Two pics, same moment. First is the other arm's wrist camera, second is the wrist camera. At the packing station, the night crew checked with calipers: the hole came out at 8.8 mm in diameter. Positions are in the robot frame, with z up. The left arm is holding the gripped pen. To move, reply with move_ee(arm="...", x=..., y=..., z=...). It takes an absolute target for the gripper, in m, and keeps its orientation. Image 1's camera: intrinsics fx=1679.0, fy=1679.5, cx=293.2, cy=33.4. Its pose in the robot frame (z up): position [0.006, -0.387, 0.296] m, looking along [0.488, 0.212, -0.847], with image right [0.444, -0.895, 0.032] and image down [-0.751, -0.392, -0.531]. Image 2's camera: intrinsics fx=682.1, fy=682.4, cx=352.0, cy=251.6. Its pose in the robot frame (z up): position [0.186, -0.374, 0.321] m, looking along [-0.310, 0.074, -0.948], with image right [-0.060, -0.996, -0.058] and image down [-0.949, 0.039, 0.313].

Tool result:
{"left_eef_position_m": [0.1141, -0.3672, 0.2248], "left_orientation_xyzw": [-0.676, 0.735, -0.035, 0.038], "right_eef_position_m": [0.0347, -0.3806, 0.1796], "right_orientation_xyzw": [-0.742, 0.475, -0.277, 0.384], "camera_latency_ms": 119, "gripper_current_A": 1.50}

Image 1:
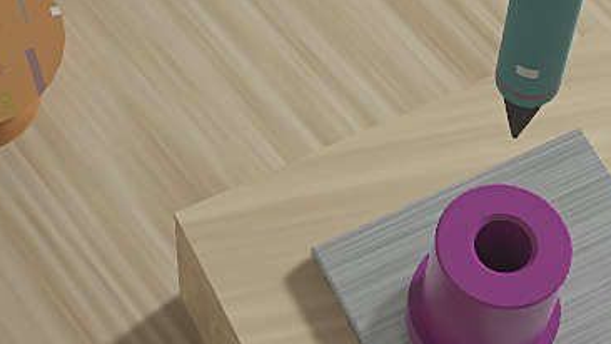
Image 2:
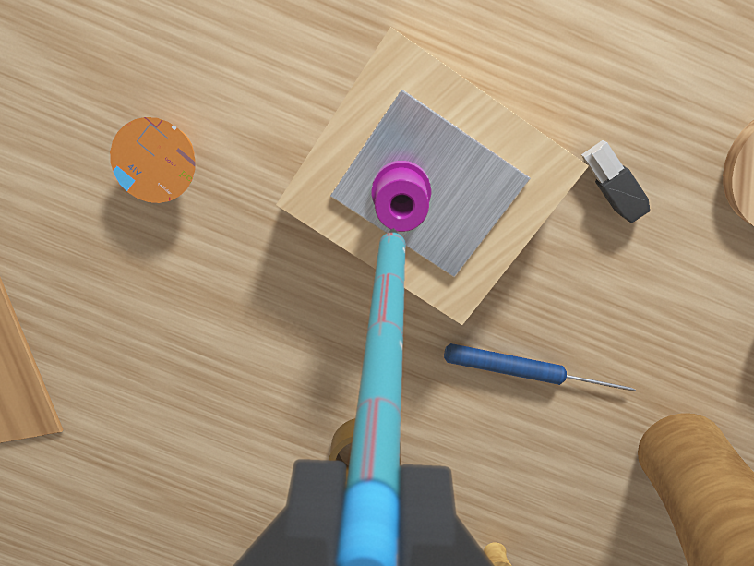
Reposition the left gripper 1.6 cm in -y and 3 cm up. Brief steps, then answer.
Now at [0.1141, -0.3672, 0.2248]
Move by [0.0000, -0.0160, 0.0300]
x: 0.1141 + 0.0000 = 0.1141
y: -0.3672 - 0.0160 = -0.3832
z: 0.2248 + 0.0300 = 0.2548
So: move_ee(arm="left", x=0.1141, y=-0.3832, z=0.2548)

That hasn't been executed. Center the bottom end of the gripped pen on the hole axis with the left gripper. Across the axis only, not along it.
move_ee(arm="left", x=0.1141, y=-0.3703, z=0.2248)
